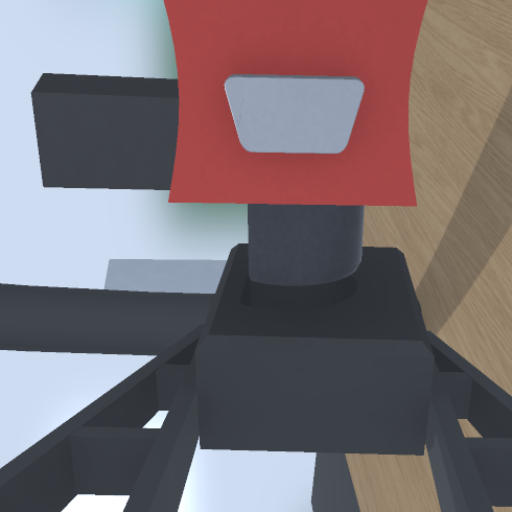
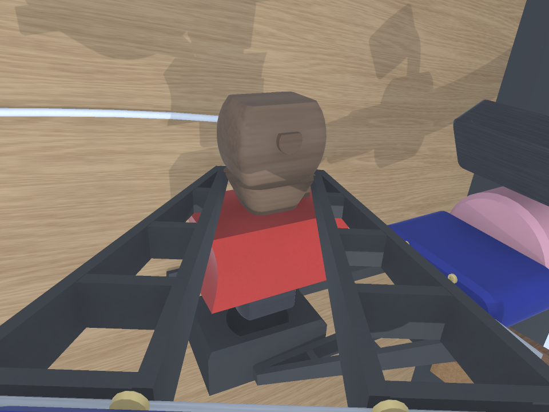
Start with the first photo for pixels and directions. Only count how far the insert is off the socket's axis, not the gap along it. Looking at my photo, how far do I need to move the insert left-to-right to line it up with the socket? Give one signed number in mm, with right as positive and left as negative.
-0.8 mm
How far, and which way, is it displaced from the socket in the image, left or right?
0.8 mm right
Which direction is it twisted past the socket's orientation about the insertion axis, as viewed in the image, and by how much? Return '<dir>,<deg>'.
counterclockwise,2
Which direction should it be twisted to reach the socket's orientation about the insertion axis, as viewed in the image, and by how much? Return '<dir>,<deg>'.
clockwise,2
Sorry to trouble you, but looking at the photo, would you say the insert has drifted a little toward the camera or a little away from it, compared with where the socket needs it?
toward
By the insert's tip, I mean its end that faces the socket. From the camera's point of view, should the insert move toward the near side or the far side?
Toward the far side.
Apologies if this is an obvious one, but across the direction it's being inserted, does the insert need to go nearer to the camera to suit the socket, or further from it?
further
